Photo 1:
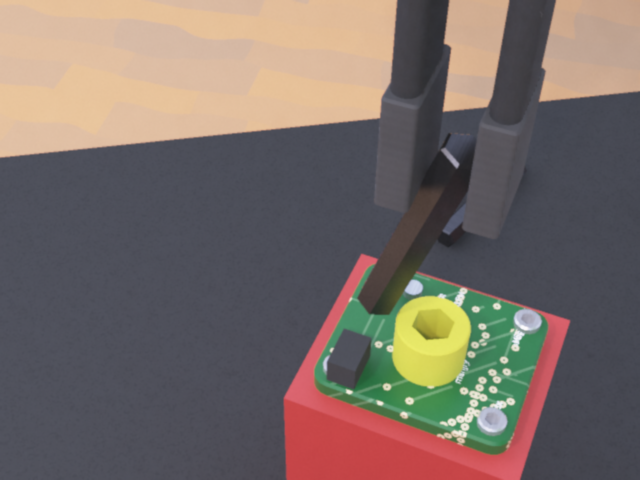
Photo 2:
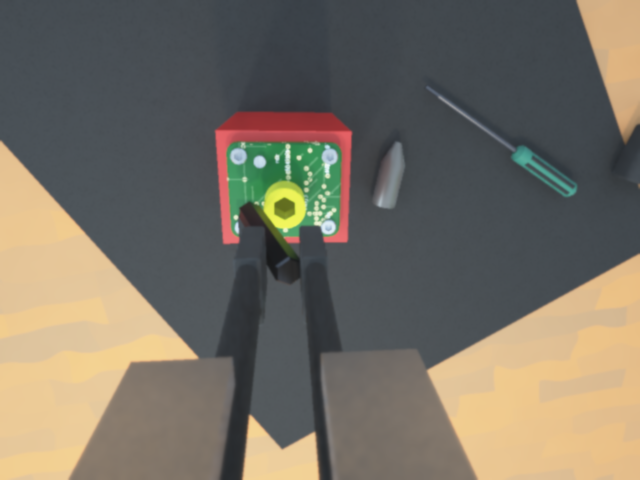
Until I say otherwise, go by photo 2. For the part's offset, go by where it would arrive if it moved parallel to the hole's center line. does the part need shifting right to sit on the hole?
yes

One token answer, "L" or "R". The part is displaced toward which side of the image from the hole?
L

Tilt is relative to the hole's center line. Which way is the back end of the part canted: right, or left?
It's canted right.

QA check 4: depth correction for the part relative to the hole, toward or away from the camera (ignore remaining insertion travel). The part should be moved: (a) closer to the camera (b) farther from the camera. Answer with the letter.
a

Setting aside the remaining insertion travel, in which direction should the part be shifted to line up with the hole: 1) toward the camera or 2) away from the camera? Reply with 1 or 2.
1
